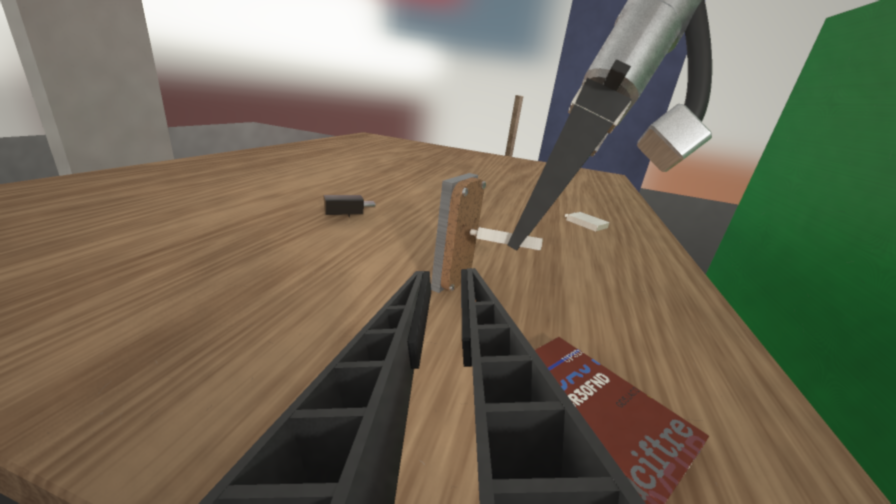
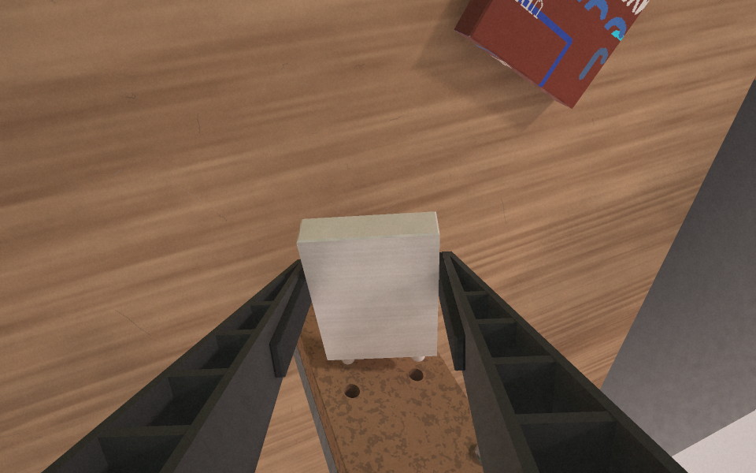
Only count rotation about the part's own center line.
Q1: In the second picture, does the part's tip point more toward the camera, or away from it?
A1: Away
